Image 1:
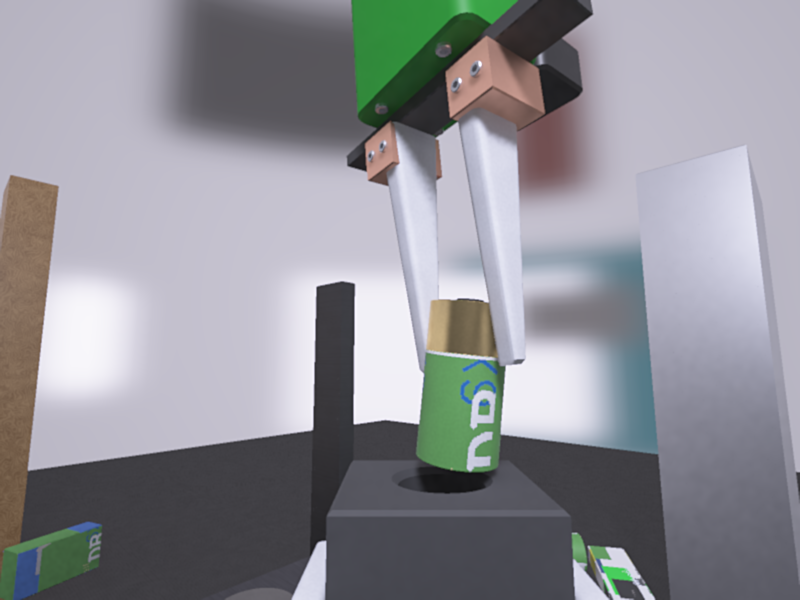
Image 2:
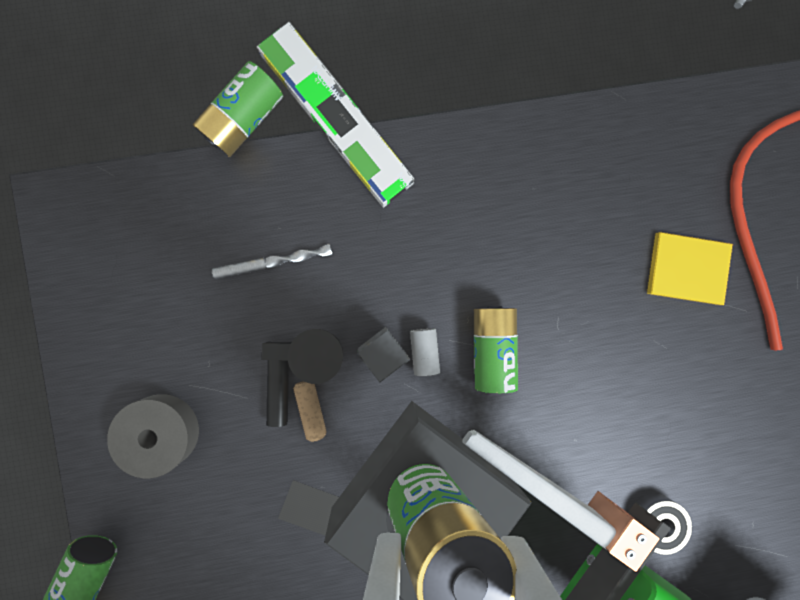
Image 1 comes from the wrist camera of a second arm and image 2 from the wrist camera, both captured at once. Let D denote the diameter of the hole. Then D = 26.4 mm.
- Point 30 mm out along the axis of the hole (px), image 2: (438, 567)
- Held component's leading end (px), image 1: (456, 458)
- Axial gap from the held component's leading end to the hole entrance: 4.2 mm
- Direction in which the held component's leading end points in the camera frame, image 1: [-0.10, 0.99, -0.06]

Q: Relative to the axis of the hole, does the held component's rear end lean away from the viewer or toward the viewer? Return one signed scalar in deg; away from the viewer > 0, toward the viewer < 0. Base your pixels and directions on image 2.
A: 0
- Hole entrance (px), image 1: (441, 478)
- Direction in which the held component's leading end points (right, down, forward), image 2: [-0.17, 0.04, 0.99]

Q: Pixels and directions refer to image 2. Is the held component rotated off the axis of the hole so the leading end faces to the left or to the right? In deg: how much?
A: 7 degrees left

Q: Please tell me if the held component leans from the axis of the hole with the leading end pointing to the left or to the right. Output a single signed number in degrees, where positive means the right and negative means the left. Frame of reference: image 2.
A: -7
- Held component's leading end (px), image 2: (423, 500)
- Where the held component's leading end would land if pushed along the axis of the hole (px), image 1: (456, 472)
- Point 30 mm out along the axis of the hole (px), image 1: (440, 377)
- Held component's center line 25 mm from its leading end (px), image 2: (441, 534)
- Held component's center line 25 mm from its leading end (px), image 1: (463, 380)
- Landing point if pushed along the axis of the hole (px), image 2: (421, 495)
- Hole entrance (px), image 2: (427, 517)

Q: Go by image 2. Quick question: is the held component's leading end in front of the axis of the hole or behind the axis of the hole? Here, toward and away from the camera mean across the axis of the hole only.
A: In front

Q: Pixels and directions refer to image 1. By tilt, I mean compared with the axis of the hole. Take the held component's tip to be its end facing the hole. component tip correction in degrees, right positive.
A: 6

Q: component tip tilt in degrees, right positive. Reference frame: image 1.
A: -6
